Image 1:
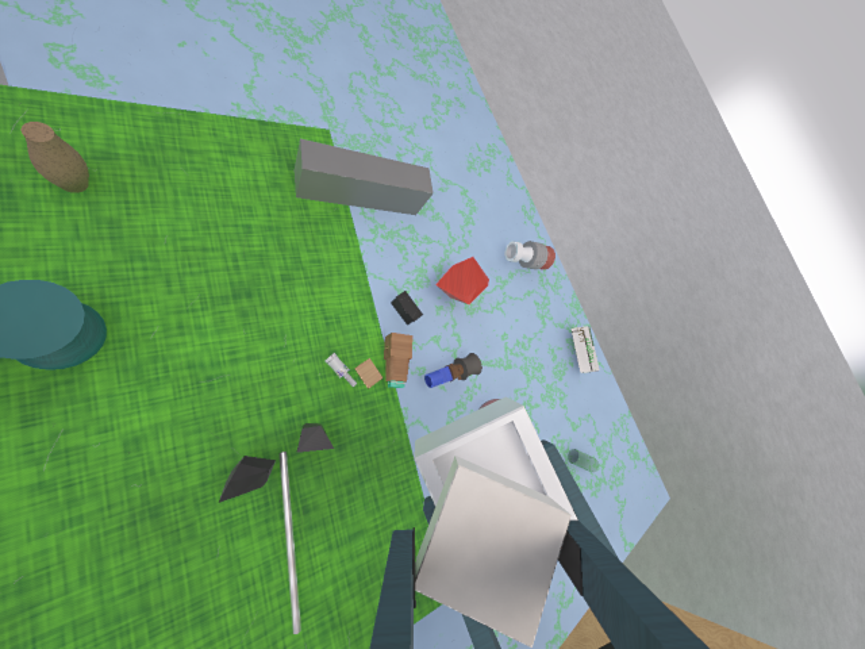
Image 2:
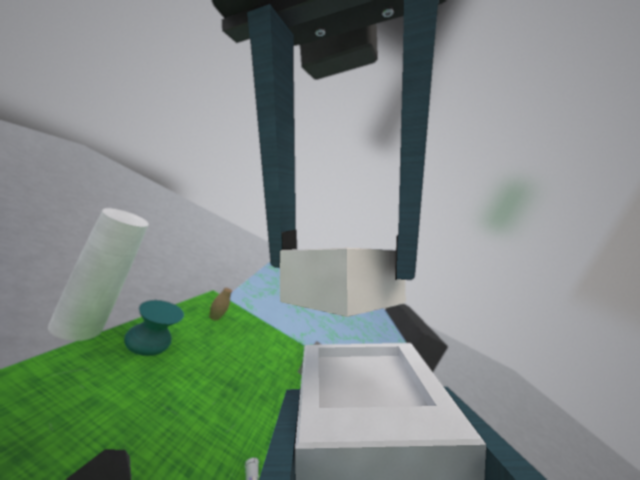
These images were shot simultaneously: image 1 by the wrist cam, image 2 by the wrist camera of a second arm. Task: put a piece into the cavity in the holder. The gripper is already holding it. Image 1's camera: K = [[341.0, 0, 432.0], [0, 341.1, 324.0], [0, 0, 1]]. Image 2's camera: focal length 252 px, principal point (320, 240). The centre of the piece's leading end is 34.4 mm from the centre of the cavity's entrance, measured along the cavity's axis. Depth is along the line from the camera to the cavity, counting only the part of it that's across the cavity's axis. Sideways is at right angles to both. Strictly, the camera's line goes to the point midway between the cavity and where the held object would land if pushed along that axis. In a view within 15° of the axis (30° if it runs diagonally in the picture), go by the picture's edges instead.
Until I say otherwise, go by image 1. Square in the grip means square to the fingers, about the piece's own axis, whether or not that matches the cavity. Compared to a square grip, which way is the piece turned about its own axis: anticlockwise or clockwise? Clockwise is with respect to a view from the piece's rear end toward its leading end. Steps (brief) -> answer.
Across its leading end, its midline runs from (437, 505) to (531, 548)
Square in the fingers, that would run from (433, 528) to (534, 524)
So it's rolled about 25° clockwise
Final answer: Clockwise

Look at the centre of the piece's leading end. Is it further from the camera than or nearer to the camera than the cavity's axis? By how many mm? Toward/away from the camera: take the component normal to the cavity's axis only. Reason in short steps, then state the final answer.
Image 1: leading end at (483, 526), cavity at (492, 482)
Image 2: leading end at (342, 302), cavity at (366, 371)
Let g be the gap along the axis, d the offset away from image 1's camera, and s the offset to the right in image 1
s ≈ -11.7 mm
In image 1 it looks 12.5 mm out along the axis: 0.38 g + 0.92 d + 0.07 s = 12.5
In image 2 it looks 27.8 mm out along the axis: 0.85 g - 0.52 d + 0.1 s = 27.8
Solving: g = 34.3 mm, d = 0.3 mm
Final answer: Further, 0.3 mm

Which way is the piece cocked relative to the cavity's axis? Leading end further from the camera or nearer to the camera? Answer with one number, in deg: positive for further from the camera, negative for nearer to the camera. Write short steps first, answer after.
If it were straight, the piece would be seen about 27° from end-on
It's seen about 18° from end-on
Its rear end leans 27 - 18 = 9° nearer to the camera, so its leading end points further from the camera
Final answer: +9

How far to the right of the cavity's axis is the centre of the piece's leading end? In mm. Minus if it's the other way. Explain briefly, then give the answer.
Leading end at (483, 526), cavity at (492, 482)
Gap along the axis ≈ 34.4 mm
Pushed straight in, it lands at (471, 492)
Its miss has a component of 23.0 px to the left
Scale that way ≈ 1.96 px/mm
Offset = 23.0 / 1.96 = 11.7 mm
Final answer: -11.7

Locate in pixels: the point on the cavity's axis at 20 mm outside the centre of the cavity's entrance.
(501, 498)

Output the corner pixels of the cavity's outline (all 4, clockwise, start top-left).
(431, 459), (512, 420), (552, 504), (470, 546)

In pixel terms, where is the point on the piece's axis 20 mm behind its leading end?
(491, 545)

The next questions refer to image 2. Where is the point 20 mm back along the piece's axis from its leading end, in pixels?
(342, 260)

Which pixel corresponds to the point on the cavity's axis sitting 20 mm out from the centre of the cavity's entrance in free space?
(366, 331)

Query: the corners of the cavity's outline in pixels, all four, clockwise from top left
(318, 347), (398, 346), (437, 405), (319, 408)

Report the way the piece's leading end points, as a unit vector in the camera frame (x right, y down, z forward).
[0.00, 1.00, -0.07]

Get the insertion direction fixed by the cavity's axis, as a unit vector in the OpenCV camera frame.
[0.01, 1.00, 0.09]

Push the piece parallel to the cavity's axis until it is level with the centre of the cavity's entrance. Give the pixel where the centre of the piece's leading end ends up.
(342, 371)

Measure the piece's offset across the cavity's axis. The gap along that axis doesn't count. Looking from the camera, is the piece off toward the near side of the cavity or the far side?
Near side
